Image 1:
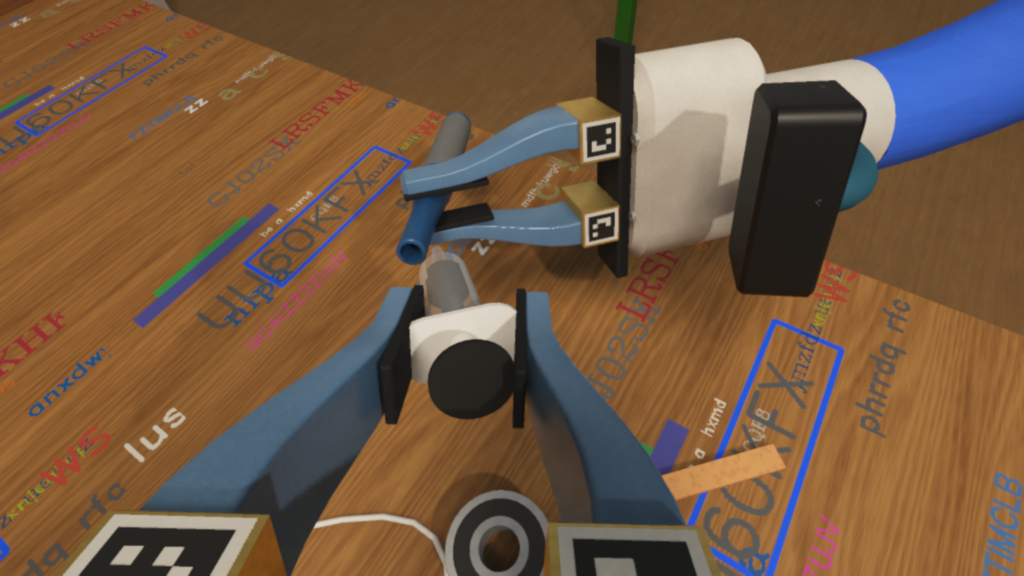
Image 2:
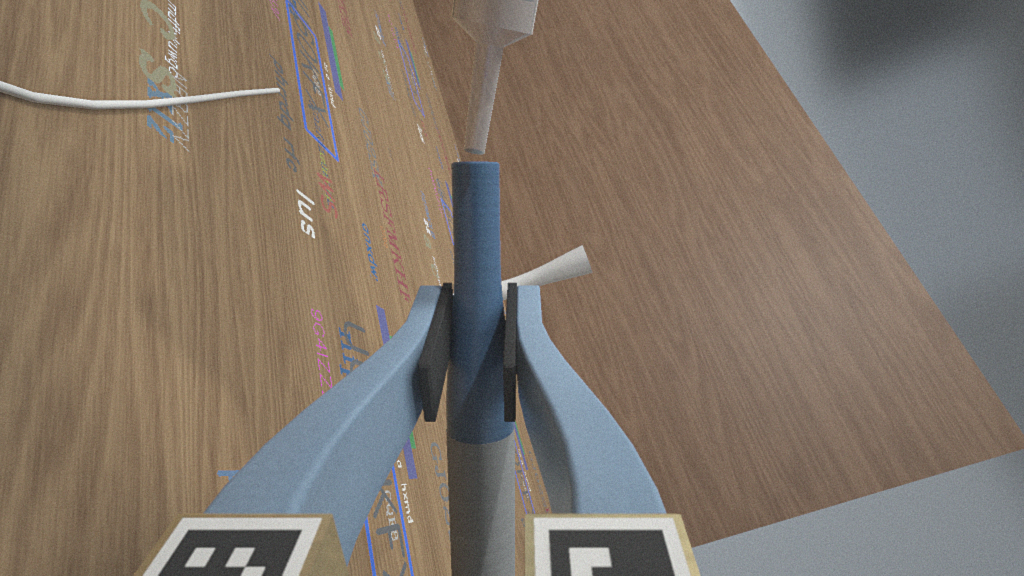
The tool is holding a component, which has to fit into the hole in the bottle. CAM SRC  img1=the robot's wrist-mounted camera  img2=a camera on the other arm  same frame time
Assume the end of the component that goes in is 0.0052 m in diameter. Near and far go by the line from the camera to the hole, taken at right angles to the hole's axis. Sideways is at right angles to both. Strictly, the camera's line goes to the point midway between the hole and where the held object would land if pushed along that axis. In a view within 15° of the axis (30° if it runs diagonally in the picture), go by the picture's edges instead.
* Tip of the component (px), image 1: (437, 251)
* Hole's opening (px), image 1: (411, 253)
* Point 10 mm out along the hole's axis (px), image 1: (405, 268)
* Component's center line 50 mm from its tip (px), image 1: (454, 313)
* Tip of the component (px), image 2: (474, 151)
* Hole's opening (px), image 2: (475, 162)
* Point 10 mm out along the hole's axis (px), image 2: (474, 114)
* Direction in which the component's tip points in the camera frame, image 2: [-0.19, 0.87, 0.46]
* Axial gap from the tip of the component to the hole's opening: 1.8 mm
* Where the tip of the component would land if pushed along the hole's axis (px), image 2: (474, 160)
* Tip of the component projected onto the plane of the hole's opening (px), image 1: (437, 249)
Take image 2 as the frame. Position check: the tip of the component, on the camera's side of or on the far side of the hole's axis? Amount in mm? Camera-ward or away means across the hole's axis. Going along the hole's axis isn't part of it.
Camera's side, 9.6 mm
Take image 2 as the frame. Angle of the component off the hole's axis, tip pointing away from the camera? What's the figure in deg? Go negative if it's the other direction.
17
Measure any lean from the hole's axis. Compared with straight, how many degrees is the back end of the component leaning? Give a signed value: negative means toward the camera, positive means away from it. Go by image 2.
-17°
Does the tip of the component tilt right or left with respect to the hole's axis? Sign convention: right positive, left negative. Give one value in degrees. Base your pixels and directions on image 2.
-9
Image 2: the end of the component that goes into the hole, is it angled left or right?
left
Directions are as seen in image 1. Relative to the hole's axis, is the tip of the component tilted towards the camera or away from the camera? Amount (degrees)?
Away, 17°
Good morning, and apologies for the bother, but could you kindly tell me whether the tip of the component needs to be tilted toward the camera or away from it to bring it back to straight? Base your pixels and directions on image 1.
Toward
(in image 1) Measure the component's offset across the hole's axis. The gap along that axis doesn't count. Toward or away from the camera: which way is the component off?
Toward the camera
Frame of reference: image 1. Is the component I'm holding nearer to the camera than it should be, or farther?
It's nearer than it should be.
